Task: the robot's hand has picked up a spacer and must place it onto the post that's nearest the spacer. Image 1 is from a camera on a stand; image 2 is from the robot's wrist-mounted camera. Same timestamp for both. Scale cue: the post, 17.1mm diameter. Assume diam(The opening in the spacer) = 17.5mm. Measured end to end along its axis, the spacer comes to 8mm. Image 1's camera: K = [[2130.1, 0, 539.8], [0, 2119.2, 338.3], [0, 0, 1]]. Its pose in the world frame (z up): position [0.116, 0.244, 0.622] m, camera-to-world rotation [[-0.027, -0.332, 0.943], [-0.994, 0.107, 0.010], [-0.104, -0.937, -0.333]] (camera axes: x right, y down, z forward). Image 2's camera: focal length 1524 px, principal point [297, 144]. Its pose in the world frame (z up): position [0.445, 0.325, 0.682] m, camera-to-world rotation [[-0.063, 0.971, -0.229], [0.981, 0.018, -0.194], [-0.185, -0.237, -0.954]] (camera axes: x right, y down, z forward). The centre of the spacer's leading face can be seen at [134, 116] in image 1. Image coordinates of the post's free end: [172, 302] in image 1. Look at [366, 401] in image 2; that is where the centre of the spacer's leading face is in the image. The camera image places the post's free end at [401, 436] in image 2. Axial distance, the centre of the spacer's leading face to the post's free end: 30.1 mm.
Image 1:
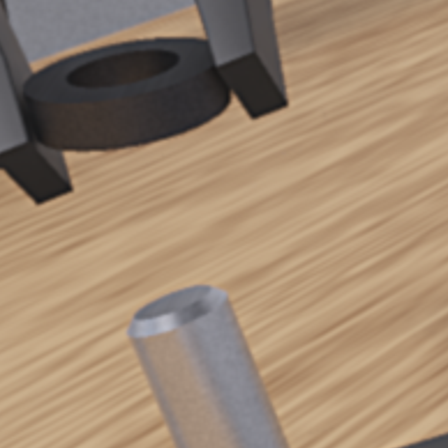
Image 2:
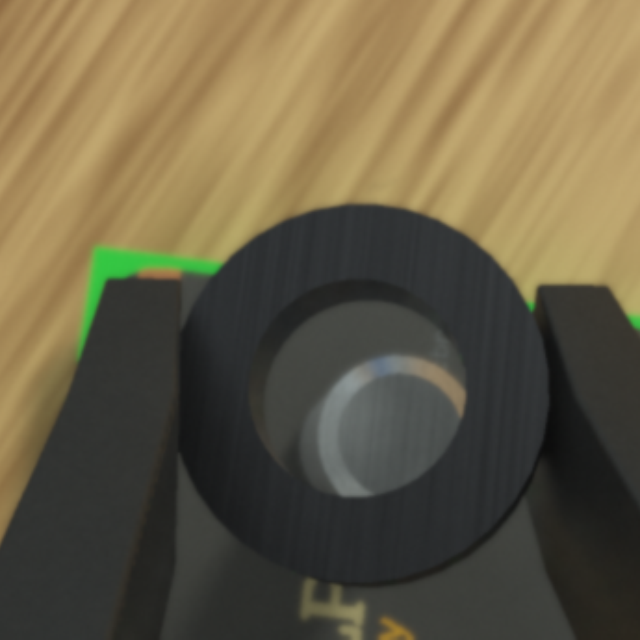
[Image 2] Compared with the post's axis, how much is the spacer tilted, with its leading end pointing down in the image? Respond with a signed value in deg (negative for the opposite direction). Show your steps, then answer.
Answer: Leading end at [366, 401]
10 mm back along its center line: [353, 380]
If it were straight, that would be at [376, 395]
The difference has a component of 15.3 px up in the image
At about 12.87 px/mm, that's 15.3 / 12.87 = 1.2 mm
Its back end leans asin(1.2 / 10) = 7° that way, so its leading end points down in the image
Answer: +7
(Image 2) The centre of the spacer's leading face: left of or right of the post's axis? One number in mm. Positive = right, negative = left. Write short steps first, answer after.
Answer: Leading end at [366, 401], post at [401, 436]
Gap along the axis ≈ 30.1 mm
Pushed straight on, it lands at [343, 416]
Its miss has a component of 57.5 px left
Scale that way ≈ 9.59 px/mm
Offset = 57.5 / 9.59 = 6.0 mm
Answer: -6.0
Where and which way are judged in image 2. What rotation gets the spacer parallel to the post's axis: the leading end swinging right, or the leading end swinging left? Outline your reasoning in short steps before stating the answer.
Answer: Leading end at [366, 401]
10 mm back along its center line: [353, 380]
If it were straight, that would be at [376, 395]
The difference has a component of 22.6 px left
At about 12.7 px/mm, that's 22.6 / 12.7 = 1.8 mm
Its back end leans asin(1.8 / 10) = 10° that way, so its leading end points right
Answer: left
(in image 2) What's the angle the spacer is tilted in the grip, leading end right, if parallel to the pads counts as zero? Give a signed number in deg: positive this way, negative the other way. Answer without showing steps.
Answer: +13
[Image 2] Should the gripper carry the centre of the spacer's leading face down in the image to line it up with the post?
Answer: yes
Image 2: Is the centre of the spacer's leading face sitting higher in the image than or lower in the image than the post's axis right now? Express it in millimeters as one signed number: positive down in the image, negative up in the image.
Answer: -2.1
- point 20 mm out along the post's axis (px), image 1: [124, 186]
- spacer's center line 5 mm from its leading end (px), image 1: [127, 85]
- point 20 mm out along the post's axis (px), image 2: [423, 430]
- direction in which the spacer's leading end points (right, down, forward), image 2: [0.14, 0.33, 0.93]
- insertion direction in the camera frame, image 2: [-0.04, 0.21, 0.98]
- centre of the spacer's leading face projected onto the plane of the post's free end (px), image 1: [207, 293]
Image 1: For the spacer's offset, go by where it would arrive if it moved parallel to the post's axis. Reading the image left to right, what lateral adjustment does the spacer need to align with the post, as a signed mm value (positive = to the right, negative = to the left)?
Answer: -5.5 mm
